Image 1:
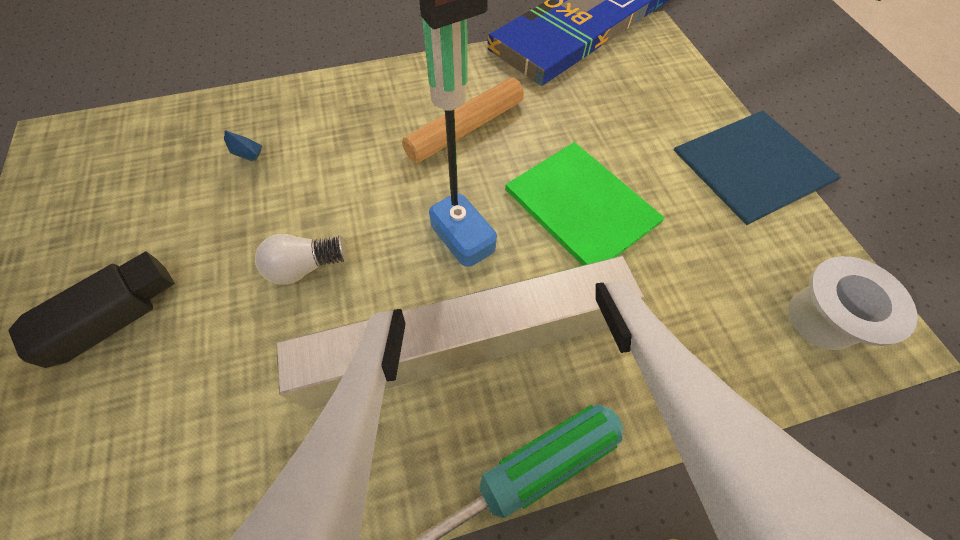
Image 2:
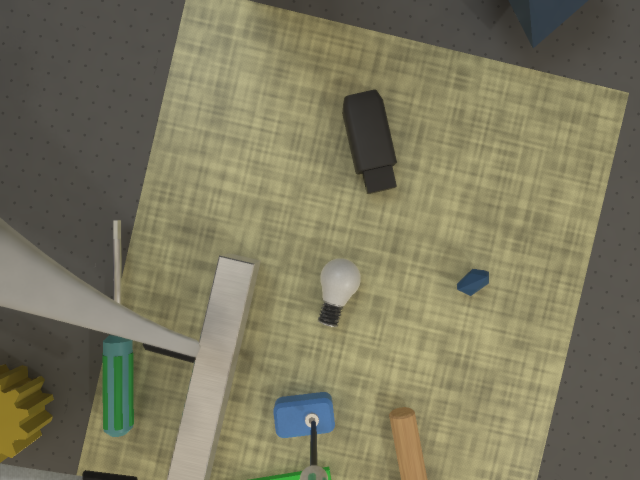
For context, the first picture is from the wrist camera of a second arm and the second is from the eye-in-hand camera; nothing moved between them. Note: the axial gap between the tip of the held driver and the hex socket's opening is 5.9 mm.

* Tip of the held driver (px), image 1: (454, 203)
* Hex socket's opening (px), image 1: (457, 212)
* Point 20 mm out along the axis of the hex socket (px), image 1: (456, 182)
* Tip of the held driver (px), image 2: (313, 423)
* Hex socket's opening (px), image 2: (311, 420)
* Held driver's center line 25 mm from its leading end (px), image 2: (313, 445)
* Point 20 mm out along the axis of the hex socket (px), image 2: (311, 437)
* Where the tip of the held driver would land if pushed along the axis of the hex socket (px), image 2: (313, 418)
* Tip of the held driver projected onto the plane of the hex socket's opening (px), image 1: (455, 211)
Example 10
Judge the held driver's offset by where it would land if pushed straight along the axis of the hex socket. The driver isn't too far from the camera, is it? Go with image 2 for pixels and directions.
No, it isn't.
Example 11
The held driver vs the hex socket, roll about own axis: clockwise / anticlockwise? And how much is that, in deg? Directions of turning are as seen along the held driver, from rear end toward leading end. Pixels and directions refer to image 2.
Hard to tell from this view: somewhere between 31° clockwise and 8° anticlockwise. A closer look or another angle would help.
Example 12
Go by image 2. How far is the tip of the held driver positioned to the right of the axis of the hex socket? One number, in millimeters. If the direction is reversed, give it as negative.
0.8
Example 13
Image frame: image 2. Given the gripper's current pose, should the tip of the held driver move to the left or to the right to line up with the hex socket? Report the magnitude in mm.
0.8 mm left
